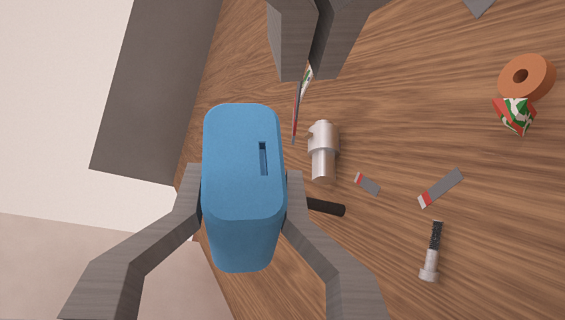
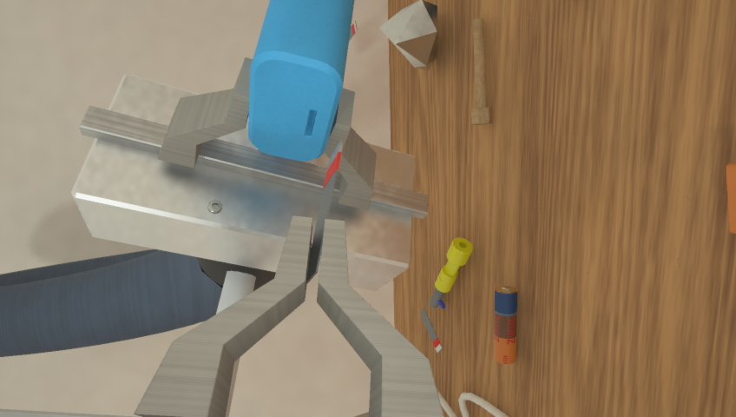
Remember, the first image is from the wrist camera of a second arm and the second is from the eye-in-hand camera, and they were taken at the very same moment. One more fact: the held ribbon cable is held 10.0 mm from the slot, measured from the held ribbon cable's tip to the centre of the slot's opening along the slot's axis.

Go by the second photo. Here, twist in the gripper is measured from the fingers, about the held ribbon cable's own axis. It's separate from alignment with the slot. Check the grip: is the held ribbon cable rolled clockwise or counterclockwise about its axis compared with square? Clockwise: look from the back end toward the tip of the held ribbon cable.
Clockwise

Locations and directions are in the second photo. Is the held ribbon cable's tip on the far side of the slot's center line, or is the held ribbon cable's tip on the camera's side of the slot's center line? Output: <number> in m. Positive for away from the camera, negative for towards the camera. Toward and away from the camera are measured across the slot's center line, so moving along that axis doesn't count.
-0.0026

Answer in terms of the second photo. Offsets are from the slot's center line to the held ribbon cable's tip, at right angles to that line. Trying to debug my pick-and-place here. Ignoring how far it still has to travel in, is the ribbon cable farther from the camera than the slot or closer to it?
Closer

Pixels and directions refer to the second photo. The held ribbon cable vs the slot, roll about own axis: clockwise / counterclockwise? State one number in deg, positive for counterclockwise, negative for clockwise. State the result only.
-8

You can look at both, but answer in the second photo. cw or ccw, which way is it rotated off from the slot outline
cw

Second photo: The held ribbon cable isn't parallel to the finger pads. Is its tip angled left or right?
Right

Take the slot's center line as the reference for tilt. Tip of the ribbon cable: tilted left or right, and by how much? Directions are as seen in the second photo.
Right by 3°

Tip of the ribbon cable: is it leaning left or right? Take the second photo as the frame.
Right.

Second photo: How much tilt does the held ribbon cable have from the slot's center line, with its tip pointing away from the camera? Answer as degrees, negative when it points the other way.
0
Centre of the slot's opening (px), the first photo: x=263, y=158
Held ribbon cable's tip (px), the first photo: x=293, y=129
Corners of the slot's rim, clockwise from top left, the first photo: x=259, y=142, x=265, y=142, x=268, y=175, x=261, y=175
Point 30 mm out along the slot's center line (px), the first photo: x=271, y=86
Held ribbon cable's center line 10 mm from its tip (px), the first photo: x=296, y=105
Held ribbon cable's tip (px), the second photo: x=336, y=150
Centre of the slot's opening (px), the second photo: x=310, y=124
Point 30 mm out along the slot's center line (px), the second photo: x=295, y=212
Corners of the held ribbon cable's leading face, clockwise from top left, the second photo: x=341, y=139, x=343, y=140, x=331, y=161, x=328, y=160
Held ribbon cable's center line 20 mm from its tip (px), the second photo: x=323, y=211
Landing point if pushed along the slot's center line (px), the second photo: x=339, y=123
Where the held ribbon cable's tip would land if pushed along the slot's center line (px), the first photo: x=289, y=149
